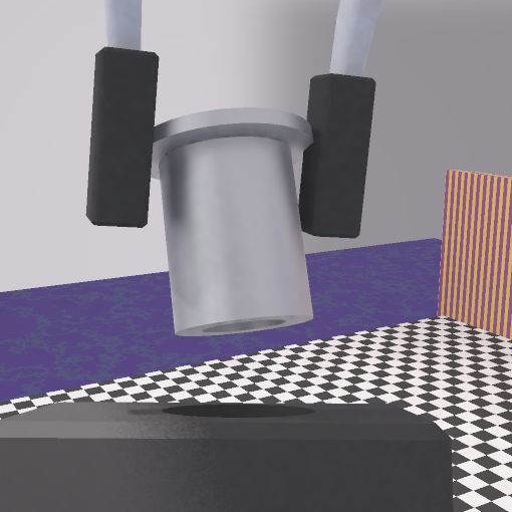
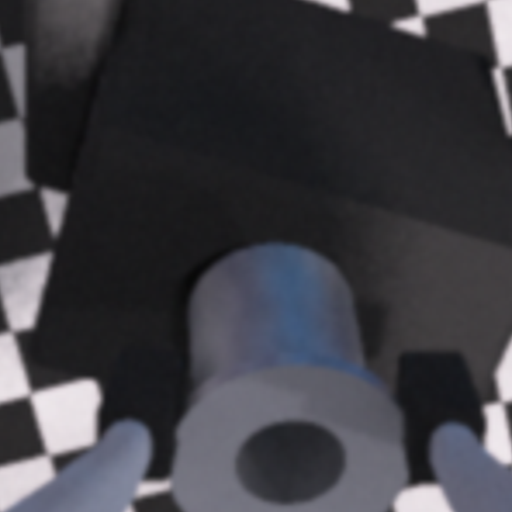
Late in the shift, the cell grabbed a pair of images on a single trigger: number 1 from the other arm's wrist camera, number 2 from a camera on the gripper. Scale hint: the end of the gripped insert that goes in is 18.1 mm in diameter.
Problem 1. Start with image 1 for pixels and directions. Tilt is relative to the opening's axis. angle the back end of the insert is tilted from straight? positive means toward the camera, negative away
-4°
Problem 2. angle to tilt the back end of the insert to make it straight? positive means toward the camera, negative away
+4°
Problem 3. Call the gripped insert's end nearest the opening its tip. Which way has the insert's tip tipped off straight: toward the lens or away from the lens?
Toward the lens, by 4°.
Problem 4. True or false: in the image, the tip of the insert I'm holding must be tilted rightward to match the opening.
False
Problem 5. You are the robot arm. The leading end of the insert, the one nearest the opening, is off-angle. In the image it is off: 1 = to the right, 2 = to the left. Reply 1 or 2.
1
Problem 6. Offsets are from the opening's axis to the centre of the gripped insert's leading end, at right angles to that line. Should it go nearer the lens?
No
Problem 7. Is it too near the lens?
Yes
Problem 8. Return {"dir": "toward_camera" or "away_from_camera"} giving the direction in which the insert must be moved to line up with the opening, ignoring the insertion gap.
{"dir": "away_from_camera"}
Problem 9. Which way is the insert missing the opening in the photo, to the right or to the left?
It's missing it to the right.
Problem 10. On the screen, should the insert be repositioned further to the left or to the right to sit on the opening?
It should be repositioned further to the left.
